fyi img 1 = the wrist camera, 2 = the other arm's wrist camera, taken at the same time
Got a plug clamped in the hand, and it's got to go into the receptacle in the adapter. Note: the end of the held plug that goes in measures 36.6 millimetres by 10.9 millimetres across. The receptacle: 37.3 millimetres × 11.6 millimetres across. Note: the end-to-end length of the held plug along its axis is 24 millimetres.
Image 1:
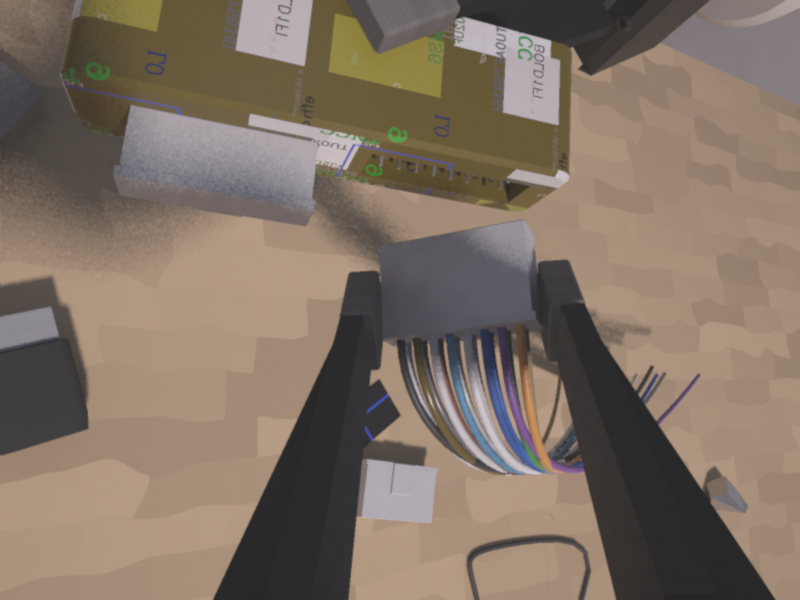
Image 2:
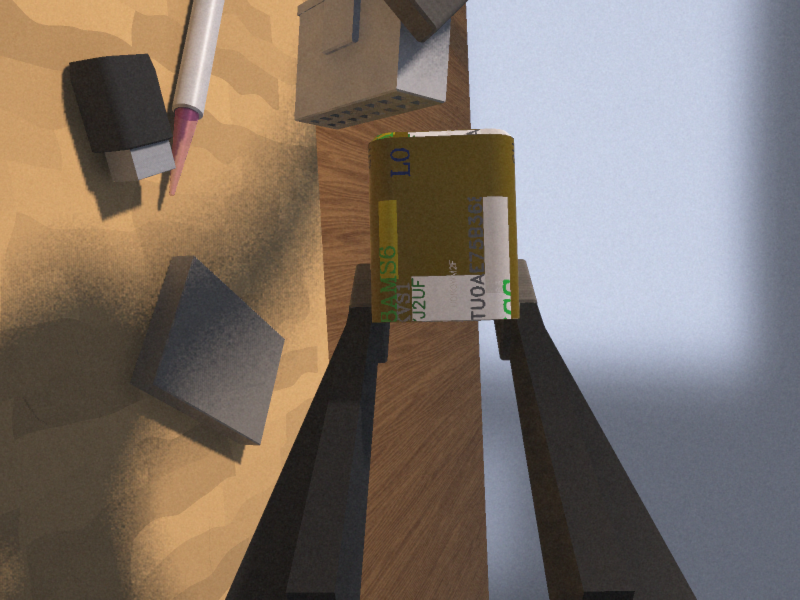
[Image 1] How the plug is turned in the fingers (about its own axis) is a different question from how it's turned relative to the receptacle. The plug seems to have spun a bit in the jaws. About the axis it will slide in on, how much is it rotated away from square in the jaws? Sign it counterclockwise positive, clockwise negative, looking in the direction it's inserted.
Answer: 18°
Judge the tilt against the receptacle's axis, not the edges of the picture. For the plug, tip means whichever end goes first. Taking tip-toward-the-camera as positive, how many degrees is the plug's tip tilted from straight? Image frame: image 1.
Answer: -3 degrees
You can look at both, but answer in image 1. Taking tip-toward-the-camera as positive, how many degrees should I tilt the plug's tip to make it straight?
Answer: 3 degrees
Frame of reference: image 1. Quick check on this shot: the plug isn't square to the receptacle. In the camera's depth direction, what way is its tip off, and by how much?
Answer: Away from the camera, 3°
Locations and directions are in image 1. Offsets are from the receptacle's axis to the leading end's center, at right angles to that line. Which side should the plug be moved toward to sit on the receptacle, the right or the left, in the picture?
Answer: left
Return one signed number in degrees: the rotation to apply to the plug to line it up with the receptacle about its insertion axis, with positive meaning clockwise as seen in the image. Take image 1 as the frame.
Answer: 40
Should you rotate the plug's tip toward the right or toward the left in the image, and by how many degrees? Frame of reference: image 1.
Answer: Toward the right, 6°
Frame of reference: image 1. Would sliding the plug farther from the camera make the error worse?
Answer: Yes
